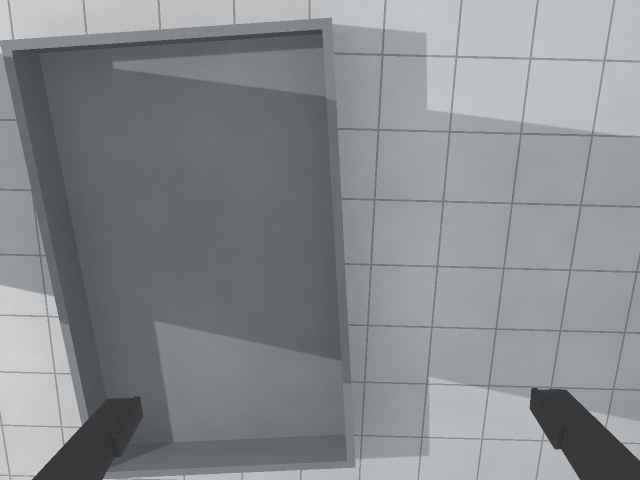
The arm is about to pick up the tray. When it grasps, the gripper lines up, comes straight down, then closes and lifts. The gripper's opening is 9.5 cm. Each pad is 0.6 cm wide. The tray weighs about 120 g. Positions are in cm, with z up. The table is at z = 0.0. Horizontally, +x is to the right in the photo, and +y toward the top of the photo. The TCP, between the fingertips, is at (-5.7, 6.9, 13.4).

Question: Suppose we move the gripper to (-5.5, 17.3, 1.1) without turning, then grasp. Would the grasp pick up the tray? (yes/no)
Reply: no
